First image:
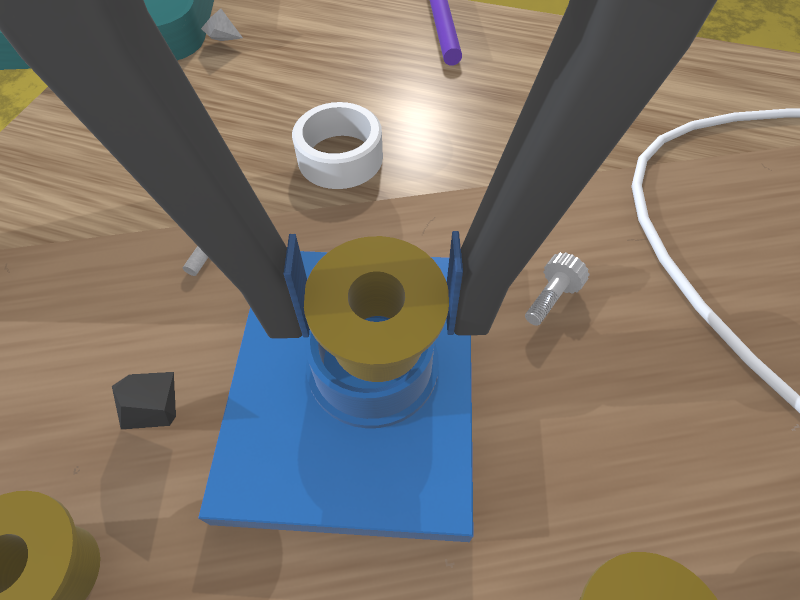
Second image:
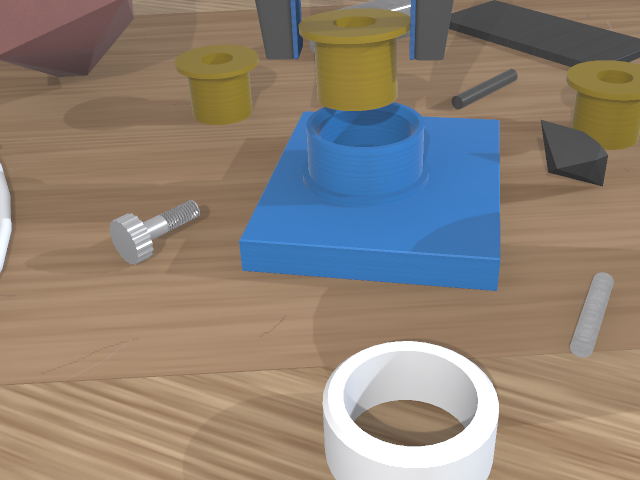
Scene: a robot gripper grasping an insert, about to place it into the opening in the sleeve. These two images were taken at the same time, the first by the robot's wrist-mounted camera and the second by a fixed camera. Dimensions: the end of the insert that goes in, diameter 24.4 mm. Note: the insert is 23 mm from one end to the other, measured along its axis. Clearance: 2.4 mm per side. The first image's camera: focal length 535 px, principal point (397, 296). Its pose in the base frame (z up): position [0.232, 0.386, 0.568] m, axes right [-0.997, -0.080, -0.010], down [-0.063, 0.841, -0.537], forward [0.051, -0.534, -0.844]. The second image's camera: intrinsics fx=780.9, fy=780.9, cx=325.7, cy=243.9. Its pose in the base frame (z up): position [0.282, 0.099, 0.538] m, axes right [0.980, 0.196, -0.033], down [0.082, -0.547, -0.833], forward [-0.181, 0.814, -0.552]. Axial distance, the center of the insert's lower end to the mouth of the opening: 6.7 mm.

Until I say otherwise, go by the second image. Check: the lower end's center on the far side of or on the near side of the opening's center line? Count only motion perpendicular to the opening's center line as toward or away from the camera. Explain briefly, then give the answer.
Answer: The second image: lower end at (357, 97), opening at (365, 122)
The first image: lower end at (377, 337), opening at (369, 336)
Let g be the gap along the axis, d the offset away from the second image's camera, and s the offset to the right in the second image
s ≈ -2.3 mm
In the second image it looks 7.8 mm out along the axis: 0.91 g + 0.42 d = 7.8
In the first image it looks -0.5 mm out along the axis: 0.47 g - 0.88 d + 0.04 s = -0.5
Solving: g = 6.7 mm, d = 4.0 mm
Answer: Far side

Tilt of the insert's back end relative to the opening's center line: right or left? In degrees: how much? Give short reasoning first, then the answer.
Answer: Lower end at (357, 97)
20 mm back along its center line: (355, 31)
If it were straight, that would be at (356, 33)
The difference has a component of 1.7 px left
At about 3.41 px/mm, that's 1.7 / 3.41 = 0.5 mm
Its back end leans asin(0.5 / 20) = 1° that way, so its lower end points right
Answer: Left, 1°

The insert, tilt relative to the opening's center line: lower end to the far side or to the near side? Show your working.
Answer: If it were straight, the insert would be seen about 67° from end-on
It's seen about 71° from end-on
Its back end leans 71 - 67 = 4° to the far side, so its lower end points to the near side
Answer: Near side

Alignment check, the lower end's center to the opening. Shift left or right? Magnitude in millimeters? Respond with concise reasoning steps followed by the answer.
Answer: Lower end at (357, 97), opening at (365, 122)
Gap along the axis ≈ 6.7 mm
Pushed straight in, it lands at (357, 117)
Its miss has a component of 7.4 px left
Scale that way ≈ 3.24 px/mm
Offset = 7.4 / 3.24 = 2.3 mm
Answer: Right, 2.3 mm
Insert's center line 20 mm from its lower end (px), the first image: (376, 302)
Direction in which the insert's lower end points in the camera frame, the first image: [-0.02, 0.48, 0.88]
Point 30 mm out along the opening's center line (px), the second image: (364, 26)
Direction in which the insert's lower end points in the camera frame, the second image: [0.06, 0.87, 0.49]
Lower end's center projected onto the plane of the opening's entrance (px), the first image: (378, 349)

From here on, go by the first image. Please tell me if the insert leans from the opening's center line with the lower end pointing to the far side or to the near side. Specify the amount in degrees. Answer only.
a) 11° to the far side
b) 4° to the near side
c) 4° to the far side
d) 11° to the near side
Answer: c

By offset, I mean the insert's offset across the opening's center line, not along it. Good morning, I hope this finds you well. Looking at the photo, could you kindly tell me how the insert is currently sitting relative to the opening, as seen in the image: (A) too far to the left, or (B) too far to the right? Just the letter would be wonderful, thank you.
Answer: B

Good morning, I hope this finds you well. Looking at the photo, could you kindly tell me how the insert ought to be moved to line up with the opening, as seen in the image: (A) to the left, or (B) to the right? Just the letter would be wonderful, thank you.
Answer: A

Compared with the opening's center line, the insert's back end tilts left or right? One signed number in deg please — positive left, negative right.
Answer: -1
